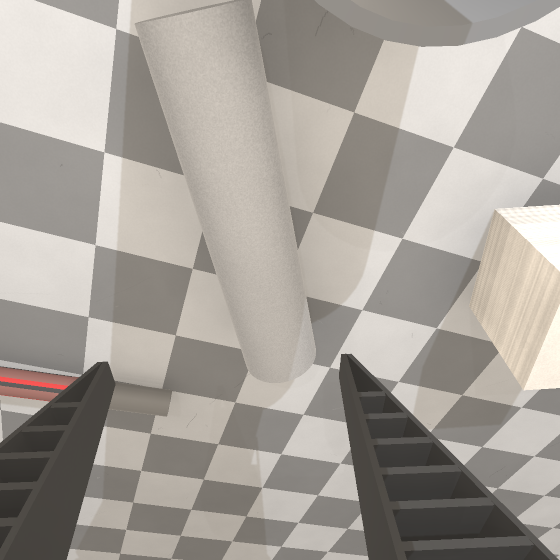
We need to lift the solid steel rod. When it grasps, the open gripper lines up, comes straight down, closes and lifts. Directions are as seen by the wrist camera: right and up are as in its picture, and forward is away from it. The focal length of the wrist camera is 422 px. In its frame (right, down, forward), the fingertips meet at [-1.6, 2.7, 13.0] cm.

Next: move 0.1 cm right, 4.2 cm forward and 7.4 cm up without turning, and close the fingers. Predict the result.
It swings in the fingers, since they grip too far from its center of mass.

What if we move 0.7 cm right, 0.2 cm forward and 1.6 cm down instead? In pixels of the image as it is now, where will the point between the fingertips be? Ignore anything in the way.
[251, 419]

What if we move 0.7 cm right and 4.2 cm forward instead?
[258, 346]

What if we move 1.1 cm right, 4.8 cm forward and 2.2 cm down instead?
[267, 397]

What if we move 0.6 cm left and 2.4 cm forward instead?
[219, 355]
